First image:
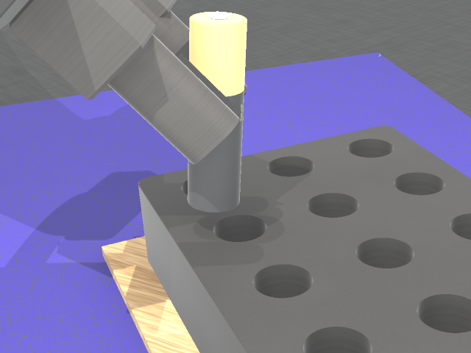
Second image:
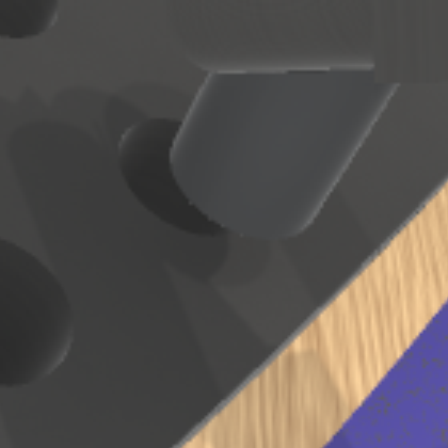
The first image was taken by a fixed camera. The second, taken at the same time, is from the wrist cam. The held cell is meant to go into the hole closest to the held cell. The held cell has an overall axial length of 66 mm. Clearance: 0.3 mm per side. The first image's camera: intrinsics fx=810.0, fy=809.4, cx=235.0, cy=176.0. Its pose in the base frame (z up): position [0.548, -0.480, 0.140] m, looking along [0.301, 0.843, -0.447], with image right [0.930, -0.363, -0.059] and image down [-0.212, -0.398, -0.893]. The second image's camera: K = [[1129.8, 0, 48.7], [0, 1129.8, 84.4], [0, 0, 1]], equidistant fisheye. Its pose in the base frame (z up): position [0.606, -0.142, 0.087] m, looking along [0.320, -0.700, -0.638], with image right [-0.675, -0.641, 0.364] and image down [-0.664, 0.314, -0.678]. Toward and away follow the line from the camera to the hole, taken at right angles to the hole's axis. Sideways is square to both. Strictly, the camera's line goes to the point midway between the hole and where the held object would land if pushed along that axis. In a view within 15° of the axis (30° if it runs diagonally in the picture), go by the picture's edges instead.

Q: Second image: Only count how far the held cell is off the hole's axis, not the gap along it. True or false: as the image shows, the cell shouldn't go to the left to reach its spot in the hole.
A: False
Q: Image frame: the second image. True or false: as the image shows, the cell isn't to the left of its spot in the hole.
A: True
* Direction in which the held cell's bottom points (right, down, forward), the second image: [-0.30, 0.74, 0.60]
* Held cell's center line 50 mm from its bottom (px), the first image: x=217, y=63
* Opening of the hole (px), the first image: x=240, y=228
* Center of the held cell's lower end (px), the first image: x=213, y=201
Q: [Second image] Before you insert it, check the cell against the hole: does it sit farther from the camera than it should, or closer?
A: Closer
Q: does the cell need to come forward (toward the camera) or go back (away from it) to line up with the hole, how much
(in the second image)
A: back, 6.9 mm
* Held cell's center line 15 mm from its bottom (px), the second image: x=298, y=84
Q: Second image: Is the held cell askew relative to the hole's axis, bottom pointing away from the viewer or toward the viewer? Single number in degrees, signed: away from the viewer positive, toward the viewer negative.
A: -1
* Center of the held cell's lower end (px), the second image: x=242, y=181
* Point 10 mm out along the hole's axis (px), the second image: x=223, y=122
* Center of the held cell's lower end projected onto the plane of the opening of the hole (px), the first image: x=215, y=225
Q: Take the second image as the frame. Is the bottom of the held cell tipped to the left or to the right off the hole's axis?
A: Right
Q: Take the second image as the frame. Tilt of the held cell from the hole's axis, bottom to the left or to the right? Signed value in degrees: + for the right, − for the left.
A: 6
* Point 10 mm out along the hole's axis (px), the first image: x=238, y=203
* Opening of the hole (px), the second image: x=186, y=175
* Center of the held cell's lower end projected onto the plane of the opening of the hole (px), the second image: x=203, y=233
